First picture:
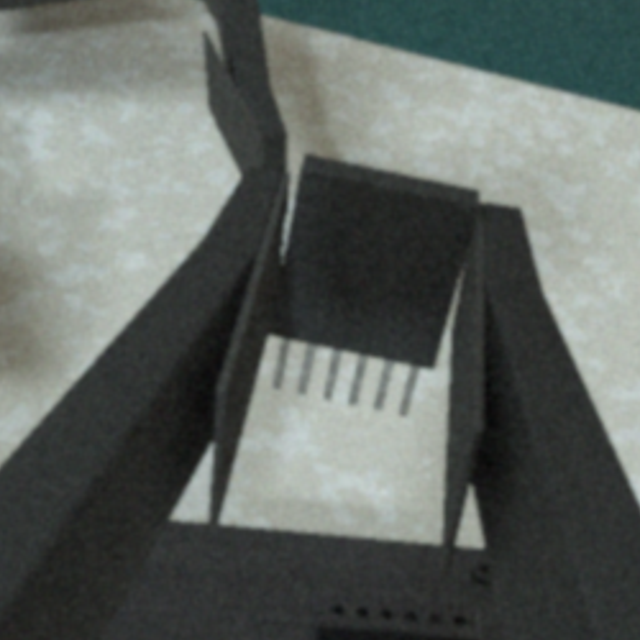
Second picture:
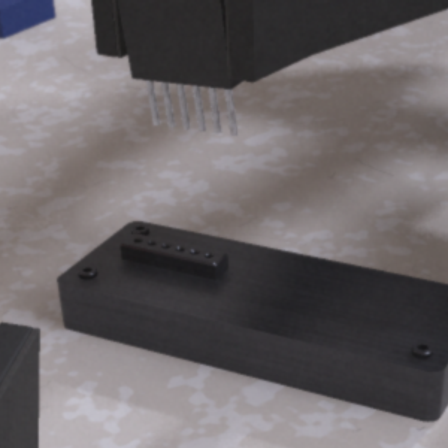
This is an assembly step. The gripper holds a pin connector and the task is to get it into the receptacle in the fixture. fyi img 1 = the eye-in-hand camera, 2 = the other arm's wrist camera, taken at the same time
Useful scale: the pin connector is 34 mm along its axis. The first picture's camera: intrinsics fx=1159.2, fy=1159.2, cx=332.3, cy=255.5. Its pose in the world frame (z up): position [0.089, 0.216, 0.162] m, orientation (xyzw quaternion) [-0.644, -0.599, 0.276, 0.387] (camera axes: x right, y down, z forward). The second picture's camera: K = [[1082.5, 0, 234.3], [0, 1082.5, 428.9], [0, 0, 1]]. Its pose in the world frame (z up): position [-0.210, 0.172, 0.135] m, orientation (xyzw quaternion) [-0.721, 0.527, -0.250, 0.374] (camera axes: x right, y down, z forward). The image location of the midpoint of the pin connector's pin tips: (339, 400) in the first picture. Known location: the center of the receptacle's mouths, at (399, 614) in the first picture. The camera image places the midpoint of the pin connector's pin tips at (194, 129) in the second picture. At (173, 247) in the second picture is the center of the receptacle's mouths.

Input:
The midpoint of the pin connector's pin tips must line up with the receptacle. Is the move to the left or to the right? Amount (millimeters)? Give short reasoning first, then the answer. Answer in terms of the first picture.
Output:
Lower end at (339, 400), receptacle at (399, 614)
Gap along the axis ≈ 31.2 mm
Pushed straight in, it lands at (316, 558)
Its miss has a component of 91.0 px to the left
Scale that way ≈ 6.81 px/mm
Offset = 91.0 / 6.81 = 13.4 mm
Answer: 13.4 mm right
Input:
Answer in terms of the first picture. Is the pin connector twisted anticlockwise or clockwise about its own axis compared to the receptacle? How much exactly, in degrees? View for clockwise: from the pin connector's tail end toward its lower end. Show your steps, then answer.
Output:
Across its lower end, its midline runs from (273, 386) to (406, 414)
Matched to the receptacle, that would run from (272, 389) to (406, 410)
So it's rolled about 5° clockwise
Answer: 5° clockwise
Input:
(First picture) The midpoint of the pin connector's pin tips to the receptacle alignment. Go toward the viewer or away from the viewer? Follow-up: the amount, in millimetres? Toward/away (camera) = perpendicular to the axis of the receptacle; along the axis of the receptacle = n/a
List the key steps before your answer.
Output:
The first picture: lower end at (339, 400), receptacle at (399, 614)
The second picture: lower end at (194, 129), receptacle at (173, 247)
Let g be the gap along the axis, d the offset away from the first picture's camera, and s the offset to the right in the first picture
s ≈ -13.4 mm
In the first picture it looks 25.2 mm out along the axis: 0.65 g + 0.76 d + 0.04 s = 25.2
In the second picture it looks 21.4 mm out along the axis: 0.89 g - 0.35 d + 0.29 s = 21.4
Solving: g = 31.2 mm, d = 7.2 mm
Answer: 7.2 mm toward
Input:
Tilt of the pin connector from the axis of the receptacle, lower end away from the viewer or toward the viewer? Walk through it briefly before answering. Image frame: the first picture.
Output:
Lower end at (339, 400)
30 mm back along its center line: (384, 207)
If it were straight, that would be at (367, 211)
The difference has a component of 7.9 px away from the viewer
At about 4.2 px/mm, that's 7.9 / 4.2 = 1.9 mm
Its tail end leans asin(1.9 / 30) = 4° that way, so its lower end points toward the viewer
Answer: Toward
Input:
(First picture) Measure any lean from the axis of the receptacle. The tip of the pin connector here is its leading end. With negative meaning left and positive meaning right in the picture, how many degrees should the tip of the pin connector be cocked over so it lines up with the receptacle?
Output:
4°
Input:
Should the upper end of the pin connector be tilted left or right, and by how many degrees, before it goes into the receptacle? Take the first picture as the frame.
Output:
Left, 4 degrees
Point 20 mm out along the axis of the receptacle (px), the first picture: (419, 516)
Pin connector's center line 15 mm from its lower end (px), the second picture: (182, 48)
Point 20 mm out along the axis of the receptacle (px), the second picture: (166, 158)
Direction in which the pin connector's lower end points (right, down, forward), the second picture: [0.12, 0.79, 0.60]
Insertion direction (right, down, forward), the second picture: [0.03, 0.80, 0.60]
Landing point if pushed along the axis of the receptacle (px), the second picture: (203, 278)
